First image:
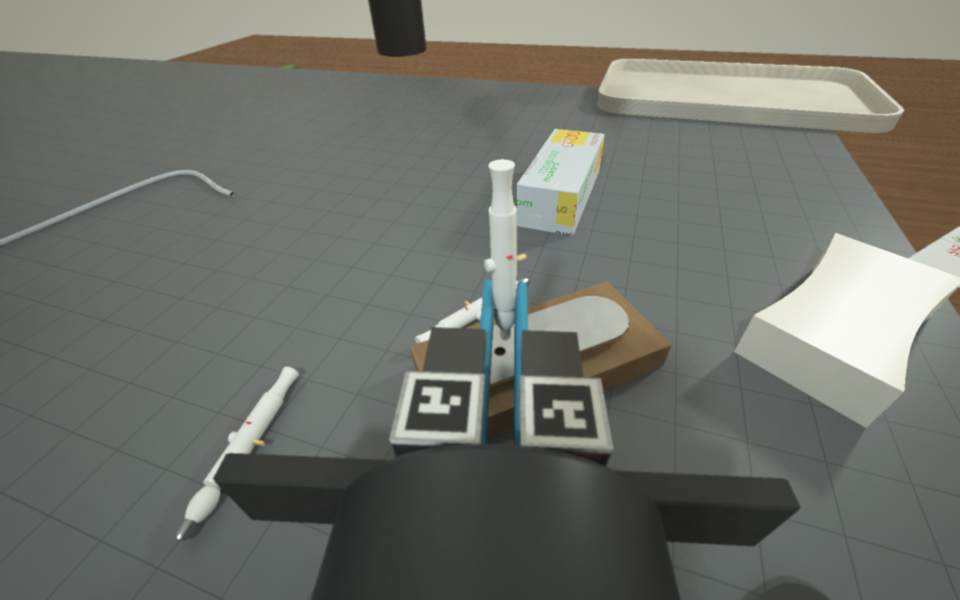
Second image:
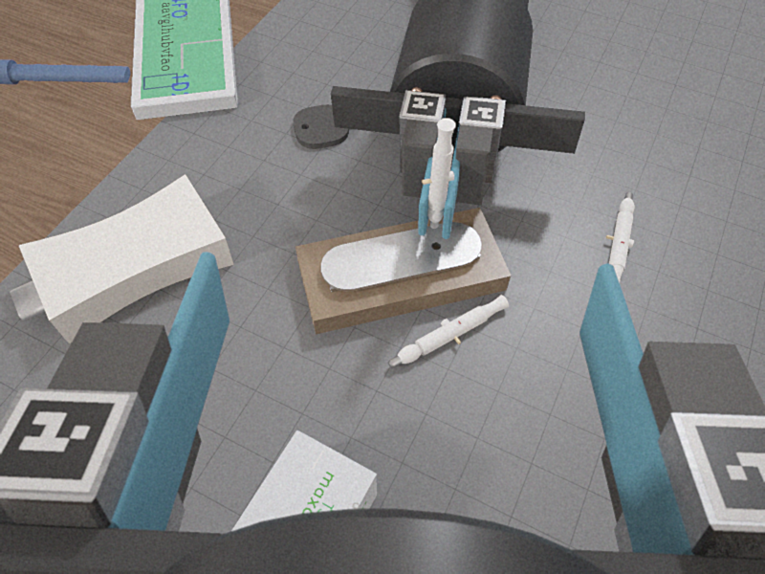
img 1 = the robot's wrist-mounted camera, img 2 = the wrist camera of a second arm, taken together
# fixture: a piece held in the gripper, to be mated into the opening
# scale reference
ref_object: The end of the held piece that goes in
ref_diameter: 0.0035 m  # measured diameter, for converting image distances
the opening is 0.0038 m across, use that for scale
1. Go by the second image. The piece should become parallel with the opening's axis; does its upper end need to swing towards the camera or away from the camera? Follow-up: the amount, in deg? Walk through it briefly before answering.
Tip at (434, 226)
50 mm back along its center line: (444, 138)
If it were straight, that would be at (444, 135)
The difference has a component of 2.7 px towards the camera
At about 2.06 px/mm, that's 2.7 / 2.06 = 1.3 mm
Its upper end leans asin(1.3 / 50) = 1° that way, so its tip points away from the camera
So: away, 1 degree
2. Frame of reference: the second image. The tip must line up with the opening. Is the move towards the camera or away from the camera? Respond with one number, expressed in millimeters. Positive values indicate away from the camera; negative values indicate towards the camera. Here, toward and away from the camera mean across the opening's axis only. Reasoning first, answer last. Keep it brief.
The second image: tip at (434, 226), opening at (436, 246)
The first image: tip at (505, 337), opening at (499, 351)
Let g be the gap along the axis, d the offset away from the second image's camera, and s the offset to the right in the second image
s ≈ -1.8 mm
In the second image it looks 7.9 mm out along the axis: 0.6 g + 0.8 d = 7.9
In the first image it looks 4.2 mm out along the axis: 0.65 g - 0.76 d = 4.2
Solving: g = 9.6 mm, d = 2.7 mm
So: -2.7
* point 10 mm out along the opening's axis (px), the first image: (499, 330)
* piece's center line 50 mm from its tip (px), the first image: (502, 190)
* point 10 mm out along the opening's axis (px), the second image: (438, 231)
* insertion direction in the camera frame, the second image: [0.00, 0.55, 0.83]
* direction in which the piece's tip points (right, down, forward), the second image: [0.00, 0.53, 0.85]
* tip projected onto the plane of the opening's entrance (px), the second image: (432, 240)
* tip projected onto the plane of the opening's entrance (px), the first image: (505, 357)
